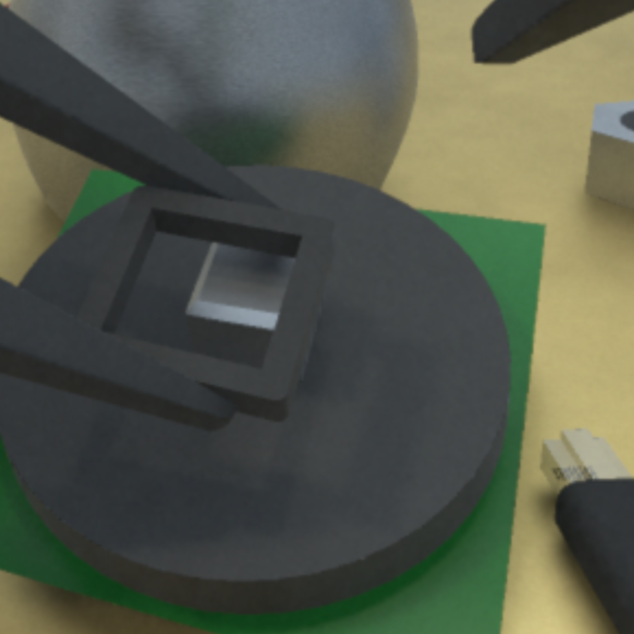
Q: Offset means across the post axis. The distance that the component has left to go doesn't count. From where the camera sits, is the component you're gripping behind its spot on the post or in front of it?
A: In front
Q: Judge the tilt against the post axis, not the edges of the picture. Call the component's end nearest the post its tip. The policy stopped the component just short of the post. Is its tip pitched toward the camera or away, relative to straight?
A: Its tip is pitched away from the camera.
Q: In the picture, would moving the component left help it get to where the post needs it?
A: No
